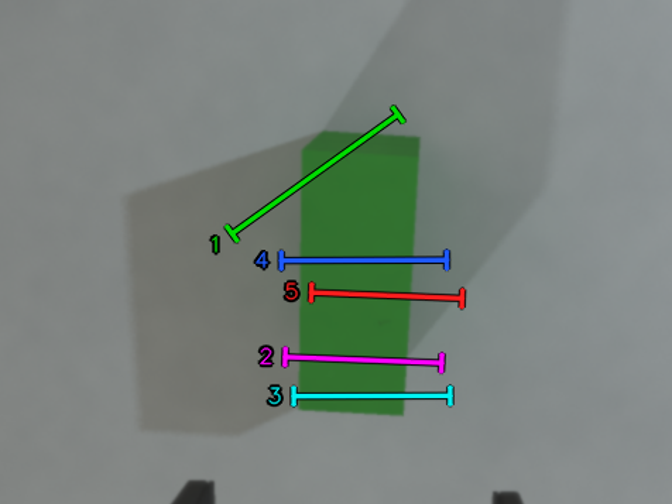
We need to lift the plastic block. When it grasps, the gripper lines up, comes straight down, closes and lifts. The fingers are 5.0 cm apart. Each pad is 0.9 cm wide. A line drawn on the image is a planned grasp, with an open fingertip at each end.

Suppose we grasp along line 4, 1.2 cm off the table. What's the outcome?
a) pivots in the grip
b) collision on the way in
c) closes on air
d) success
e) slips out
d
